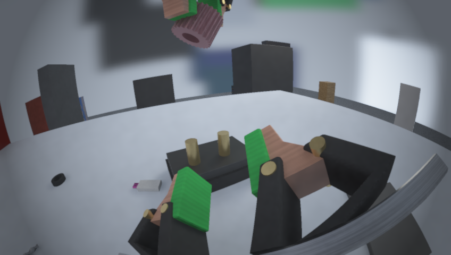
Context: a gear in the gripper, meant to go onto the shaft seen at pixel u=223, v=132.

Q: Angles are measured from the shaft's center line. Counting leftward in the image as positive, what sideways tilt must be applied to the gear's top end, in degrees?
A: 28.2°
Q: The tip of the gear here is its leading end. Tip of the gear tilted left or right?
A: Left
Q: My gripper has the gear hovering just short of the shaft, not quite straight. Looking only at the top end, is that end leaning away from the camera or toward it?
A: Away from the camera.
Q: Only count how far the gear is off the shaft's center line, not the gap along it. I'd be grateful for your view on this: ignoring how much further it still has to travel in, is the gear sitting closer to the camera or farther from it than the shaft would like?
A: closer
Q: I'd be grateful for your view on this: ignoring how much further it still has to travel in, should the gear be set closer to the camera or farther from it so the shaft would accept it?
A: farther
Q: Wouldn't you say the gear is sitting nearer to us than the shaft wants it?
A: Yes
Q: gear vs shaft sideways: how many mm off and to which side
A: 20.7 mm, left
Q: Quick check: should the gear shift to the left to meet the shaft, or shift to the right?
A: It should shift to the right.
